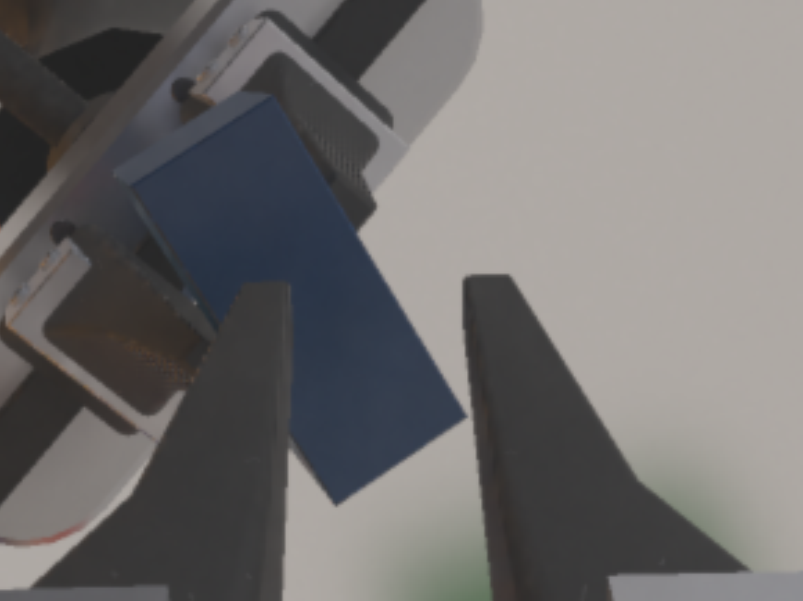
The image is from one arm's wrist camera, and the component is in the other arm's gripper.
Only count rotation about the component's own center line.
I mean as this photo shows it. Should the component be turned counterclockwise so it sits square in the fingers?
Yes
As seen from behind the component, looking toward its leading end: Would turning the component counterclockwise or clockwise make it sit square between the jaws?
Clockwise
